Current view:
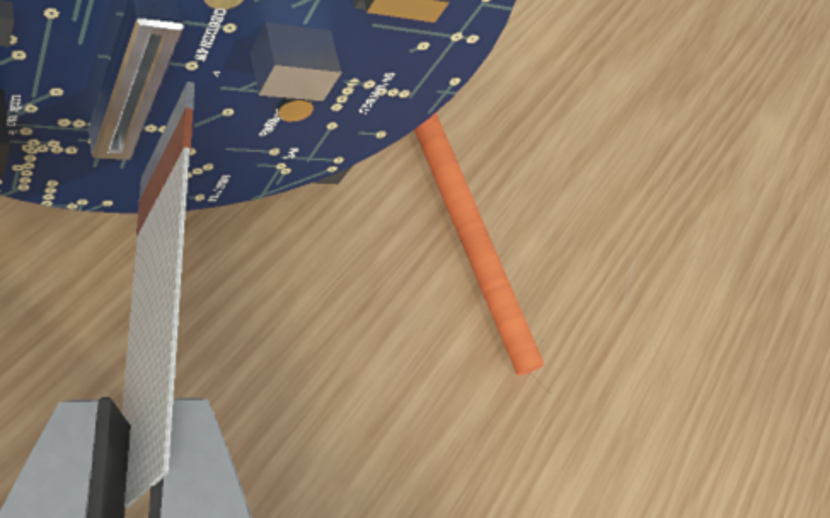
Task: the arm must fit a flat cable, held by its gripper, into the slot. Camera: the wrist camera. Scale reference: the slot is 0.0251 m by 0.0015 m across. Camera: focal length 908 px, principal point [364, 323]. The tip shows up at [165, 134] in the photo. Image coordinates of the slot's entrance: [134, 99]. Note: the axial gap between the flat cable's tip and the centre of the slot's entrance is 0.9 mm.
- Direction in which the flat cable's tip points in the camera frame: [-0.02, -0.92, 0.40]
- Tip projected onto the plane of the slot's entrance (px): [165, 128]
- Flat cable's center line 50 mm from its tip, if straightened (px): [225, 484]
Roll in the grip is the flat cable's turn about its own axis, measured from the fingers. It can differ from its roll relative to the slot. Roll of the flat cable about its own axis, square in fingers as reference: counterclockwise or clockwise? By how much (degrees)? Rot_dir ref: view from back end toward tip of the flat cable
Clockwise, 25 deg
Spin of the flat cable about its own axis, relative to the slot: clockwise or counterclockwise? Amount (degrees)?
Clockwise, 1 deg
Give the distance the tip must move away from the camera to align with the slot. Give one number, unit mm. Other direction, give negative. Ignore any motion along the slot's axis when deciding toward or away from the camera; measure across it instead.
-8
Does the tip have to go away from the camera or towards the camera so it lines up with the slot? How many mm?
Towards, 8 mm
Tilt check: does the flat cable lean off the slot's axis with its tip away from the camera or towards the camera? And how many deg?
Away, 2 deg
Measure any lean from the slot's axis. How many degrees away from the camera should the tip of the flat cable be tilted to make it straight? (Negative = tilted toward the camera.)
-2°
